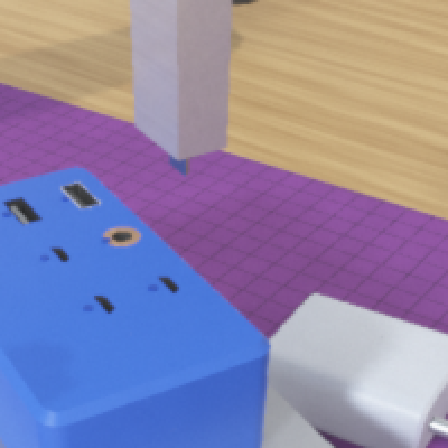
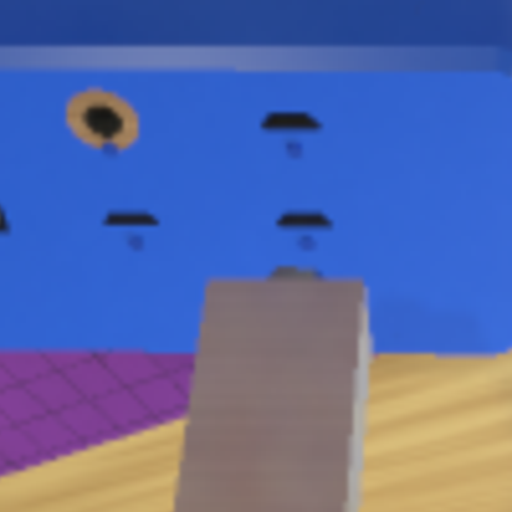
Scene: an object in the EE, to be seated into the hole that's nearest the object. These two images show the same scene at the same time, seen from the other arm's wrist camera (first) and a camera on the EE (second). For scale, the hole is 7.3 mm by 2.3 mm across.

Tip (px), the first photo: (180, 169)
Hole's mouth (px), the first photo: (169, 283)
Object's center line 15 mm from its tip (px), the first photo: (180, 86)
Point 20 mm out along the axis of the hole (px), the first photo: (168, 193)
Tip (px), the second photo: (295, 272)
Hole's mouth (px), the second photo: (290, 121)
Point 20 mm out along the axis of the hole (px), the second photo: (276, 242)
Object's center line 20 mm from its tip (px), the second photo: (280, 413)
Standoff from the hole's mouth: 25.7 mm
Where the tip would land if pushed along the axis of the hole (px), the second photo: (313, 113)
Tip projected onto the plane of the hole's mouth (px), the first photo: (180, 288)
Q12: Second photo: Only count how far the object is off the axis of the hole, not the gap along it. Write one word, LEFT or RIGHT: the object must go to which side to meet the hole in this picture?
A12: LEFT
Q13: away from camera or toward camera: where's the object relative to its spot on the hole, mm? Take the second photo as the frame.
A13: toward camera, 1.7 mm
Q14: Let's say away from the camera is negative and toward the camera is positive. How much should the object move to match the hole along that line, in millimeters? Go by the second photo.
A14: -1.7 mm
